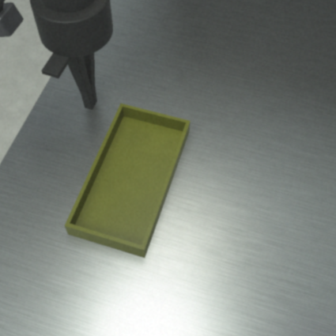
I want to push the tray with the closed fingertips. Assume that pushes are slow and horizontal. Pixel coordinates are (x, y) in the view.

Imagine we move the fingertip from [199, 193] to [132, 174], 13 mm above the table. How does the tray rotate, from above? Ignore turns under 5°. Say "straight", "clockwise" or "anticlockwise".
straight
